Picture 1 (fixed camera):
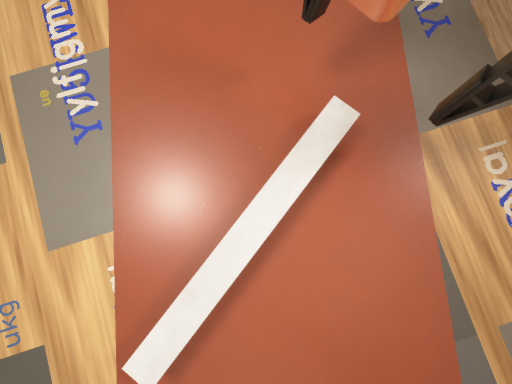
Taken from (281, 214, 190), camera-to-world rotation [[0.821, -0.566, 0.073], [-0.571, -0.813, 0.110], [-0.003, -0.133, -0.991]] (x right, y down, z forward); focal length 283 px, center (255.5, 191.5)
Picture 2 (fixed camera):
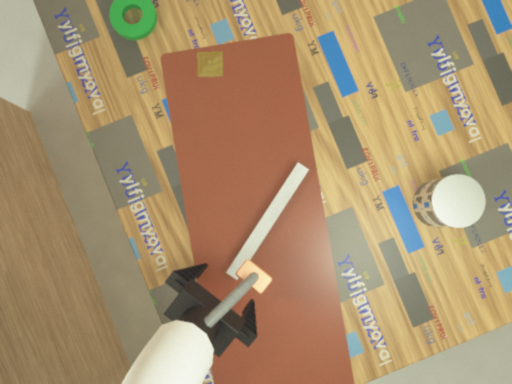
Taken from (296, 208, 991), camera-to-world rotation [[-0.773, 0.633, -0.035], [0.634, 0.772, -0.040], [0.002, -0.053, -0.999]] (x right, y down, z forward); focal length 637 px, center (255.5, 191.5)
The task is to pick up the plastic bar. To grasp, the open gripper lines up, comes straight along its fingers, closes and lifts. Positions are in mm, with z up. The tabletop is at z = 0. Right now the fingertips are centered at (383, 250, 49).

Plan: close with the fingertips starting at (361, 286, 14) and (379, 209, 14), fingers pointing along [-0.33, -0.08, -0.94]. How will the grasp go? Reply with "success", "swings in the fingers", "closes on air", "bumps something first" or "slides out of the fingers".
success
